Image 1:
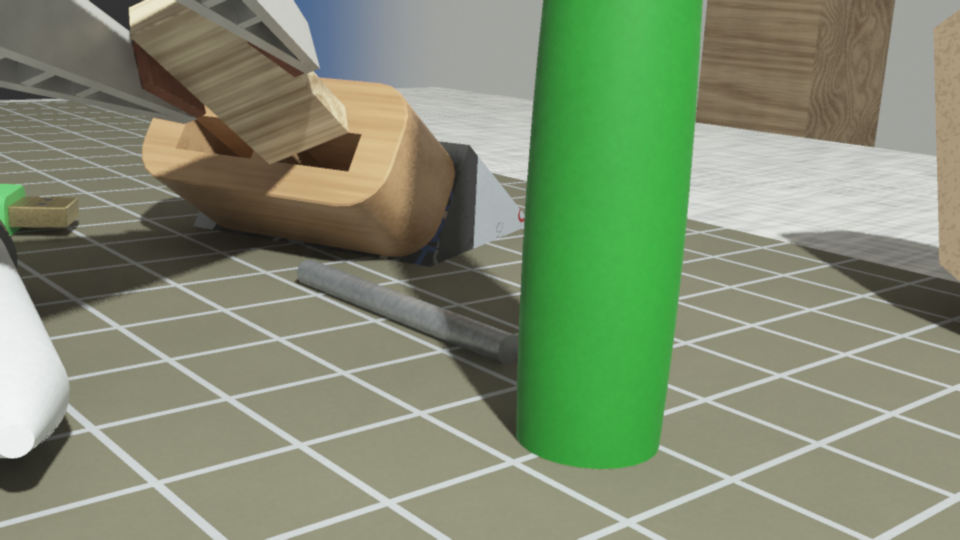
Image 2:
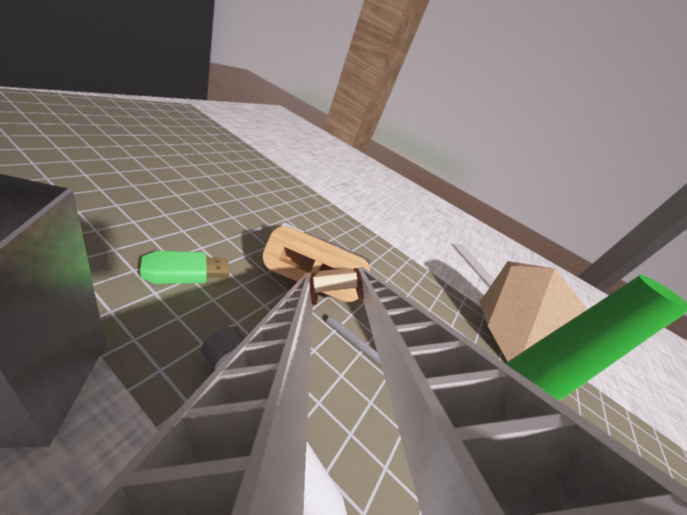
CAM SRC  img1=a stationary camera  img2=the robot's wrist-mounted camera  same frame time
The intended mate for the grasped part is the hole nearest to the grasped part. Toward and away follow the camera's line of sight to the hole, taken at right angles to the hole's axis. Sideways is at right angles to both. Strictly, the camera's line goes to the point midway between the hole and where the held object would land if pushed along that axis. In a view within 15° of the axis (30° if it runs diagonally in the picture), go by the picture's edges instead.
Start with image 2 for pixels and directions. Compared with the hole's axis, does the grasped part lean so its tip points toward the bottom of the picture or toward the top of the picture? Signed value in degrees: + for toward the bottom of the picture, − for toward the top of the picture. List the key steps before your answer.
Tip at (335, 275)
30 mm back along its center line: (335, 279)
If it were straight, that would be at (336, 281)
The difference has a component of 2.1 px toward the top of the picture
At about 2.18 px/mm, that's 2.1 / 2.18 = 1.0 mm
Its rear end leans asin(1.0 / 30) = 2° that way, so its tip points toward the bottom of the picture
Answer: 2

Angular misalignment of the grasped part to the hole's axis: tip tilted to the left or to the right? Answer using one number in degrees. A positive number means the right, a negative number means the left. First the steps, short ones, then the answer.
Tip at (335, 275)
30 mm back along its center line: (335, 279)
If it were straight, that would be at (336, 281)
The difference has a component of 0.9 px to the left
At about 2.19 px/mm, that's 0.9 / 2.19 = 0.4 mm
Its rear end leans asin(0.4 / 30) = 1° that way, so its tip points to the right
Answer: 1

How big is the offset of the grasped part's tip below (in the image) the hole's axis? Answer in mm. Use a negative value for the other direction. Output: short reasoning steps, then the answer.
Tip at (335, 275), hole at (334, 276)
Gap along the axis ≈ 3.0 mm
Pushed straight in, it lands at (335, 274)
Its miss has a component of 1.5 px toward the top of the picture
Scale that way ≈ 1.74 px/mm
Offset = 1.5 / 1.74 = 0.9 mm
Answer: -0.9

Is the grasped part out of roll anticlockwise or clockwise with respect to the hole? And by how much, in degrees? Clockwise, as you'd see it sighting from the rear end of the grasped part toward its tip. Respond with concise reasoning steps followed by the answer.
Across its tip, its midline runs from (320, 276) to (351, 273)
Matched to the hole, that would run from (321, 269) to (349, 281)
So it's rolled about 30° anticlockwise
Answer: 30° anticlockwise
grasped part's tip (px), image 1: (307, 136)
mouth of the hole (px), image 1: (313, 147)
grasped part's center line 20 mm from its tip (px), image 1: (253, 81)
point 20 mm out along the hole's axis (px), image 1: (261, 96)
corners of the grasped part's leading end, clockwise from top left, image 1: (267, 139), (345, 107), (349, 133), (270, 164)
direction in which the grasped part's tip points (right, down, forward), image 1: [0.35, 0.39, 0.85]
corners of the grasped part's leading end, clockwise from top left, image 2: (319, 271), (350, 267), (351, 279), (320, 282)
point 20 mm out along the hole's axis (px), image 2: (335, 280)
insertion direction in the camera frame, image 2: [-0.04, -0.04, 1.00]
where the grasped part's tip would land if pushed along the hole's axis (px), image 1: (314, 143)

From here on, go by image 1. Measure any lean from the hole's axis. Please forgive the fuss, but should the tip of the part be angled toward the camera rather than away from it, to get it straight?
No

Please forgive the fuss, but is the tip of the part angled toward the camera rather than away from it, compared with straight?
Yes
